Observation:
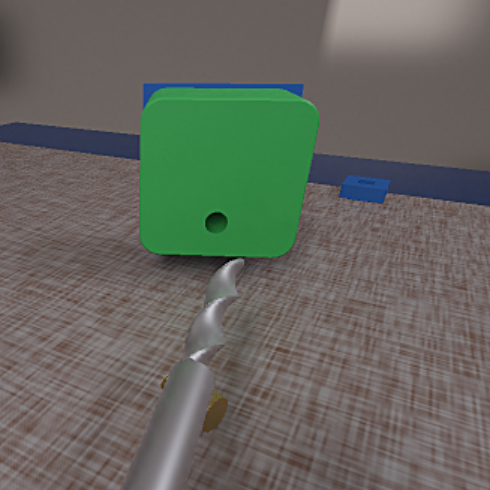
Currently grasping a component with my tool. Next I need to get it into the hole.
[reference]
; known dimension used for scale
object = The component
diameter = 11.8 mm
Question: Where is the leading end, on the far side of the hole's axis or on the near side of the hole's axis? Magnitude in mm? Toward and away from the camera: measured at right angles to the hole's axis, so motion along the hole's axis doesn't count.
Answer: Near side, 8.3 mm

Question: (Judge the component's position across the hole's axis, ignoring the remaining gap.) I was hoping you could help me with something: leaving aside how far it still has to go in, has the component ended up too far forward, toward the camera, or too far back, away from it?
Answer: forward

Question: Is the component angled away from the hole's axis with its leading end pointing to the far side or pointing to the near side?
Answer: Far side

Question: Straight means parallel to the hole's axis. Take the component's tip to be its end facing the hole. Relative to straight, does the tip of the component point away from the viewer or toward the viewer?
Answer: away

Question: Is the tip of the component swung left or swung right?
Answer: It's swung right.

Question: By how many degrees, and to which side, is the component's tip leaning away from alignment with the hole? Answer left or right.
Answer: 13.0 degrees, right
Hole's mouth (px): x=216, y=222
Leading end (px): x=231, y=268
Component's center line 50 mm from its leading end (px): x=207, y=337
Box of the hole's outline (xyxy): [205, 212, 227, 233]
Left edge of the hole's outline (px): x=205, y=225
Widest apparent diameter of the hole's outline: 23 px
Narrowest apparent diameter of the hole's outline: 21 px
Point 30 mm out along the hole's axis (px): x=220, y=244
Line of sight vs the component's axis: 25.1°
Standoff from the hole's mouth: 75.1 mm
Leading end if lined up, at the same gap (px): x=229, y=288
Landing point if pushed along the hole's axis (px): x=217, y=207
